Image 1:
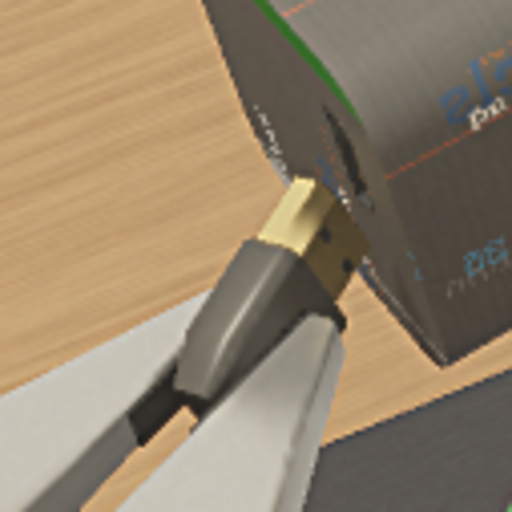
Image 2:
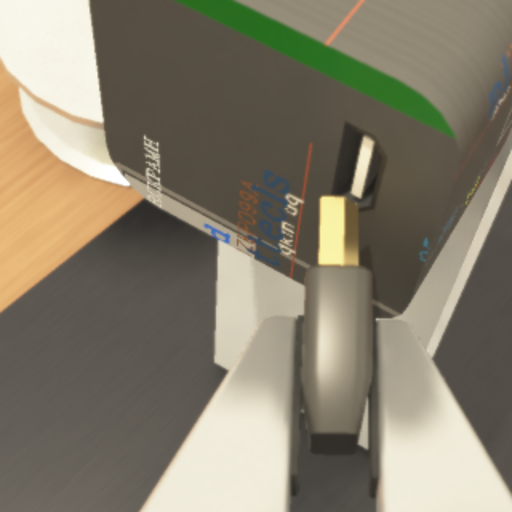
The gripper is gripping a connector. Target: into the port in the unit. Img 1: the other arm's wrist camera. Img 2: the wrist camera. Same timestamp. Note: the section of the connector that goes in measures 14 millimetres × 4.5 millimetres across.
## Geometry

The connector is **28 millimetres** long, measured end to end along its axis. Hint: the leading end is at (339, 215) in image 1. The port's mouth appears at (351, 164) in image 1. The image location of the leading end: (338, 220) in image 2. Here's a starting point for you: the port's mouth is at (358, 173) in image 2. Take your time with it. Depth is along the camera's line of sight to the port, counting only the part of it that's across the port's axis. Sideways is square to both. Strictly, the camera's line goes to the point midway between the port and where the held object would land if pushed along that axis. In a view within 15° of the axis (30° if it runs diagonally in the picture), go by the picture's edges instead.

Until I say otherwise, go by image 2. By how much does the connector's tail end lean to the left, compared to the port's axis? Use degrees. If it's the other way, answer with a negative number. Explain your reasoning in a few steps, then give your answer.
Leading end at (338, 220)
20 mm back along its center line: (335, 378)
If it were straight, that would be at (253, 343)
The difference has a component of 87.4 px to the right
At about 8.77 px/mm, that's 87.4 / 8.77 = 10.0 mm
Its tail end leans asin(10.0 / 20) = 30° that way, so its leading end points to the left
Answer: -30
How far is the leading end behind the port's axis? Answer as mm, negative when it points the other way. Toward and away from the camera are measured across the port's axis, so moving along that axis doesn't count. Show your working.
Image 2: leading end at (338, 220), port at (358, 173)
Image 1: leading end at (339, 215), port at (351, 164)
Let g be the gap along the axis, d the offset away from image 2's camera, and s the offset to the right in image 2
s ≈ 1.3 mm
In image 2 it looks 6.3 mm out along the axis: 0.81 g + 0.58 d = 6.3
In image 1 it looks 4.0 mm out along the axis: 0.98 g + 0.16 d - 0.1 s = 4.0
Solving: g = 3.2 mm, d = 6.4 mm
Answer: 6.4
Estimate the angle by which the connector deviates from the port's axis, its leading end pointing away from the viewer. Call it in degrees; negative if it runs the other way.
-3
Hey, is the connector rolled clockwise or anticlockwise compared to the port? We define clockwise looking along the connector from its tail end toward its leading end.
anticlockwise
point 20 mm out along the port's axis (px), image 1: (188, 252)
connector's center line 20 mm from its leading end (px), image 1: (247, 361)
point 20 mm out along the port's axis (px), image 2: (273, 295)
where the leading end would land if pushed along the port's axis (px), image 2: (350, 203)
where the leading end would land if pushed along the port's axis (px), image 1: (364, 202)
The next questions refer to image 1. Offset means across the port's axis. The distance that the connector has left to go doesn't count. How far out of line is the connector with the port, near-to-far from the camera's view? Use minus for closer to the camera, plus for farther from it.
+4.7 mm
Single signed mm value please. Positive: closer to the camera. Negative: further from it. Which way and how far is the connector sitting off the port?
-4.7
